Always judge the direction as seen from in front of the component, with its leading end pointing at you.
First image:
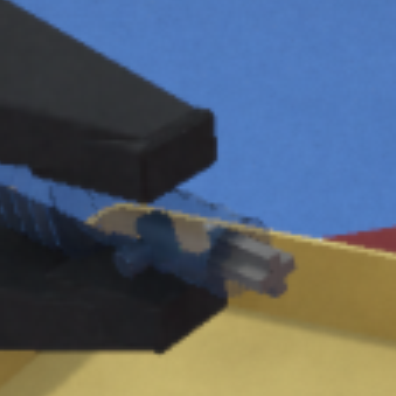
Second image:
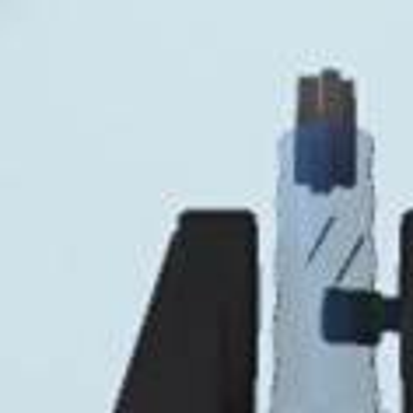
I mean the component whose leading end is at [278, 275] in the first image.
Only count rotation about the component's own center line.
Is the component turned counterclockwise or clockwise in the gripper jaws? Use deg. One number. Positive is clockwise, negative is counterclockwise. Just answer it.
-11.5
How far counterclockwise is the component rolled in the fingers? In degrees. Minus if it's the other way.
11.5
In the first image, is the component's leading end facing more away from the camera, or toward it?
Toward
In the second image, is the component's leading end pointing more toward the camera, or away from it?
Away
